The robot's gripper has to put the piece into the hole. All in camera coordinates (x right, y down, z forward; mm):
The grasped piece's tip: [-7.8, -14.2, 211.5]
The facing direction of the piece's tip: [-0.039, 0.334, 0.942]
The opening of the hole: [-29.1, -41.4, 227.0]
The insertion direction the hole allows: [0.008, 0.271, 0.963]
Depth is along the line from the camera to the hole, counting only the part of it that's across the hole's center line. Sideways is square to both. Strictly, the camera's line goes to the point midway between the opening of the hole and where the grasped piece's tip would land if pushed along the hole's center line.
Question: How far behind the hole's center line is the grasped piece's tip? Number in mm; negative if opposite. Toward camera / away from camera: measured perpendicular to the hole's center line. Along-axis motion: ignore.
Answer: -34
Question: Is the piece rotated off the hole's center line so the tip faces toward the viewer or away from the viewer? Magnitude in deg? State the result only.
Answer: toward, 3 degrees
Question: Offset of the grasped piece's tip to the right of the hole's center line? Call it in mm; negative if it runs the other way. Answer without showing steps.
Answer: 14
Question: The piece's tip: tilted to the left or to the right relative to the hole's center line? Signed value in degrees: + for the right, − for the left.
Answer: -4
